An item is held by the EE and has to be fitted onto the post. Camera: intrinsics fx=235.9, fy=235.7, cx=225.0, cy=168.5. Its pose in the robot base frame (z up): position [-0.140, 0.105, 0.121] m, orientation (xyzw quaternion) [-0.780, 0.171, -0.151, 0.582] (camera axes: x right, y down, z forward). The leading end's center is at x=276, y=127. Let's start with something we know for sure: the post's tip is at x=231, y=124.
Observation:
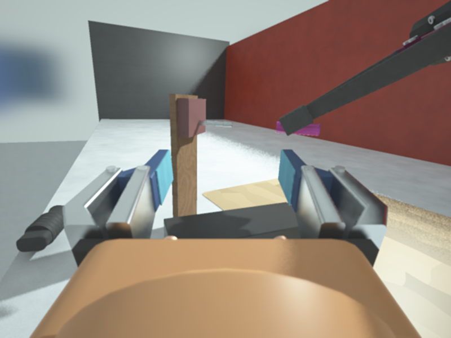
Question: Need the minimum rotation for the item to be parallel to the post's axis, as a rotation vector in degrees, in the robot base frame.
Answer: [0, 0, 0]
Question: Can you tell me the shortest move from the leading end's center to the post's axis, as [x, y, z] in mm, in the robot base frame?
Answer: [0.0, 0.0, 0.0]
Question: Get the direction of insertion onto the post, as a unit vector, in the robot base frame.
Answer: [-0.76, 0.65, 0.00]
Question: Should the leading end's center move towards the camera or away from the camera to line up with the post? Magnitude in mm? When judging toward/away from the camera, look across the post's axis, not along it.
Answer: Hard to tell from this view: probably between 3.0 mm towards and 13.0 mm away. A closer look or another angle would help.
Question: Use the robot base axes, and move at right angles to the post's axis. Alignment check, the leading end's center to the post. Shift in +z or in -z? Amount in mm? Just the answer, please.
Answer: 0.0 mm
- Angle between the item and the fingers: 33°
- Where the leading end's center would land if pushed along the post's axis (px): x=231, y=124
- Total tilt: 0°
